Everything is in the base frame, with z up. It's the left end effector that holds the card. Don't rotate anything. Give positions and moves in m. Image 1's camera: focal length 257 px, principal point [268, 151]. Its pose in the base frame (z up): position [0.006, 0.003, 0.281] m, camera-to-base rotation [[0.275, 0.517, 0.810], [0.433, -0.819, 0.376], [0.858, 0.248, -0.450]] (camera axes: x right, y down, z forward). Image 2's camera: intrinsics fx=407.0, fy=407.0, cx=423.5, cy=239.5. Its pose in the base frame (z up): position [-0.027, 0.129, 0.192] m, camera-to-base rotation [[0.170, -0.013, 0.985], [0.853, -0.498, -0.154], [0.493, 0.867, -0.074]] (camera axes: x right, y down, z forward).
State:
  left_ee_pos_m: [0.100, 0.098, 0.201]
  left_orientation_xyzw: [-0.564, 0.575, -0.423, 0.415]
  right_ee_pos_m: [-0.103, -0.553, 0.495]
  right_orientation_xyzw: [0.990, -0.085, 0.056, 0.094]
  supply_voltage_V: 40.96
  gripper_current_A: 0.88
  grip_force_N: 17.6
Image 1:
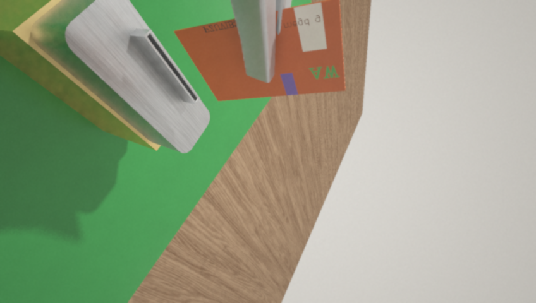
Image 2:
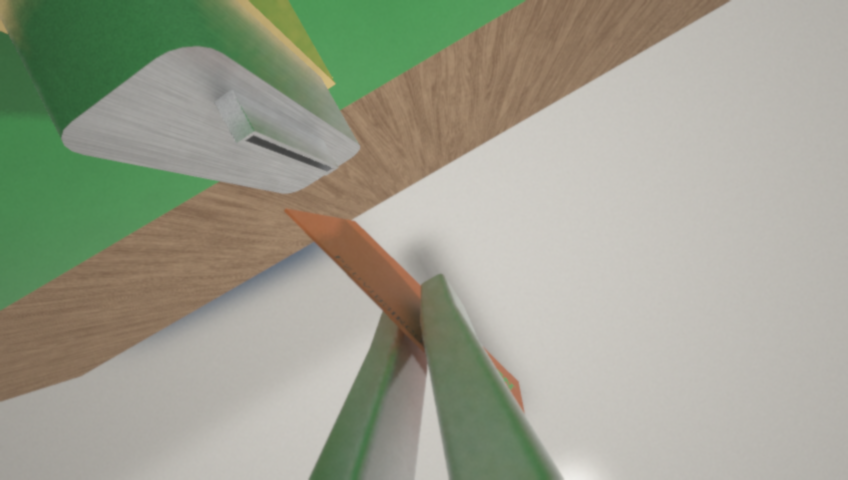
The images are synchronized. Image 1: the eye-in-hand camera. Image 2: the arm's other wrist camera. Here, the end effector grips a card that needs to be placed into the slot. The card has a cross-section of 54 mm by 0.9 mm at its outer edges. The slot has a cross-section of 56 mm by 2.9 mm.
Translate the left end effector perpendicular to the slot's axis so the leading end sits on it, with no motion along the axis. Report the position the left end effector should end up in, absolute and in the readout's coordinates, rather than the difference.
[0.104, 0.098, 0.201]
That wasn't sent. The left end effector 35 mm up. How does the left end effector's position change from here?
[0.000, 0.000, 0.035]
